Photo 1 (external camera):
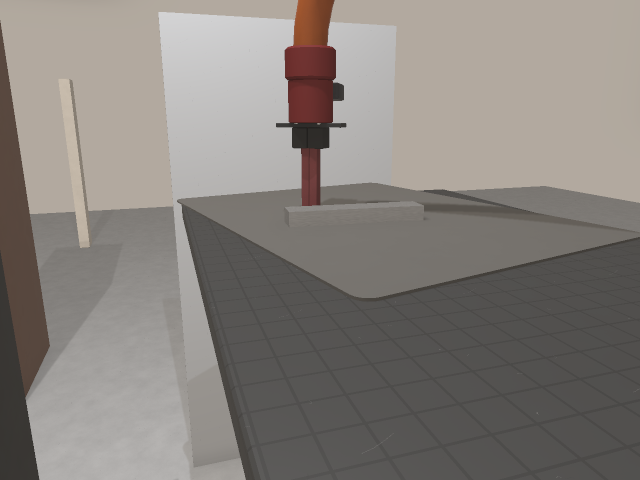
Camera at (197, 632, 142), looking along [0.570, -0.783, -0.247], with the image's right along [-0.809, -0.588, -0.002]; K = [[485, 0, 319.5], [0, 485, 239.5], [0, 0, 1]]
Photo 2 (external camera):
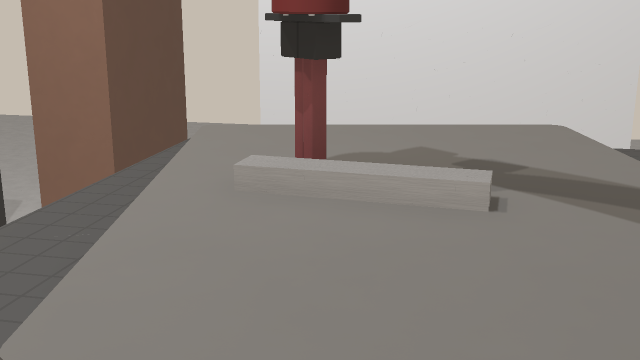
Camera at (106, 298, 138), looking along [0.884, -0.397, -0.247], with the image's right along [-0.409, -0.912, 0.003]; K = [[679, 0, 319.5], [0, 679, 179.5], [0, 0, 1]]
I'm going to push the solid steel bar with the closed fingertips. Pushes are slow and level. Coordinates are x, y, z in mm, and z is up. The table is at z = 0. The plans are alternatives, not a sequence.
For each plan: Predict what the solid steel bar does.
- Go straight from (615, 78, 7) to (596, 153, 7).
It slides, and turns counterclockwise by about 20° (seen from above).
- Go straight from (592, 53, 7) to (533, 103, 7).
It slides, and turns counterclockwise by about 40° (seen from above).
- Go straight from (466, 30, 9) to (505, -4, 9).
It slides, and turns counterclockwise by about 20° (seen from above).
